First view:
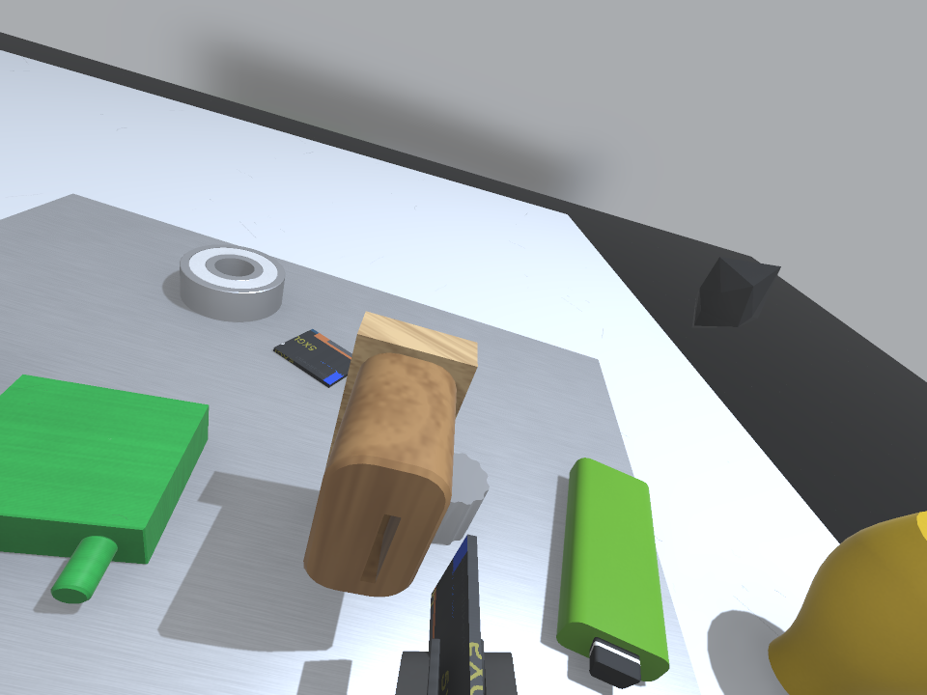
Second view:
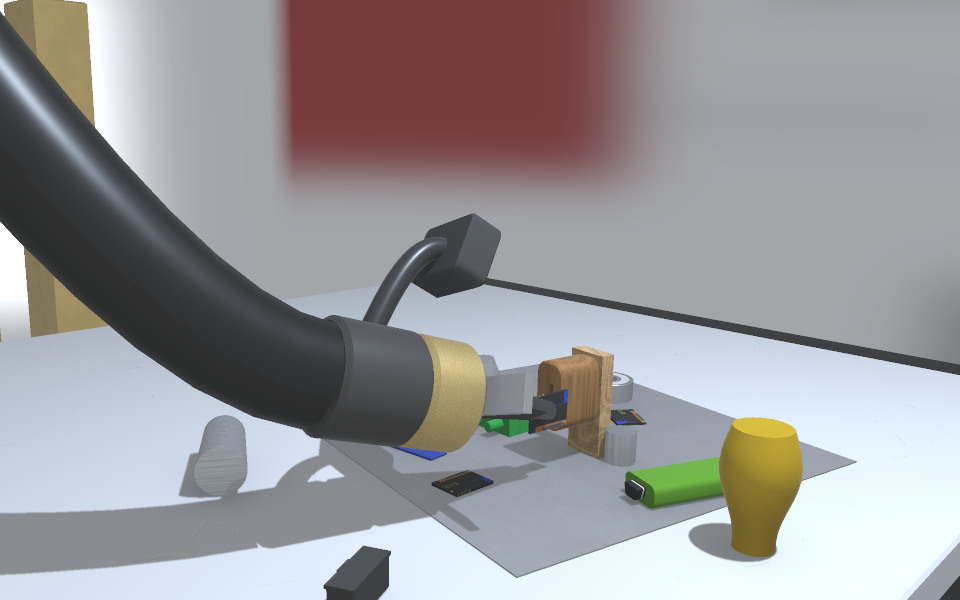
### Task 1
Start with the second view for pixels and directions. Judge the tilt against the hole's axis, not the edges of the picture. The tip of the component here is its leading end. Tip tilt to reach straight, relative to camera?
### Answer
1.6° toward the camera.
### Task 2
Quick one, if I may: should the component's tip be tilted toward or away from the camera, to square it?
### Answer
Toward
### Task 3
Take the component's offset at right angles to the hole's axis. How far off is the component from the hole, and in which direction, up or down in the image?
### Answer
5.1 mm down
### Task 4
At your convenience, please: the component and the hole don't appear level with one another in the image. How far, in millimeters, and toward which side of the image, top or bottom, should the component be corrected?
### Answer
Toward the top, 5.1 mm
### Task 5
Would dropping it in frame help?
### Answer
No
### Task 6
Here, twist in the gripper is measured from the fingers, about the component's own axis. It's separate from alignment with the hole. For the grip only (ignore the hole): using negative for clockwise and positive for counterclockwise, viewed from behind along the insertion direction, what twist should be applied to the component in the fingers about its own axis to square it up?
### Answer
19.2°
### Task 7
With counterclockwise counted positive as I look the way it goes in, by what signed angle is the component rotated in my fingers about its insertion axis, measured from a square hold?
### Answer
-19.2°
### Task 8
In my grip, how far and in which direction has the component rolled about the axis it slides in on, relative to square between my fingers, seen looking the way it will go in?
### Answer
19.2° clockwise
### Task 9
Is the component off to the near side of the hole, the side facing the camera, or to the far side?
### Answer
near
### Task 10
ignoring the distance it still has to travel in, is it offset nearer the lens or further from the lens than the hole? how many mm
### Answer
nearer the lens, 15.3 mm
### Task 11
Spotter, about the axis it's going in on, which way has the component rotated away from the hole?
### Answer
Clockwise
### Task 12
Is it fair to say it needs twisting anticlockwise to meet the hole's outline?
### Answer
Yes
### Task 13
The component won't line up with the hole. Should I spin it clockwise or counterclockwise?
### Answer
Spin it 2.0° counterclockwise.
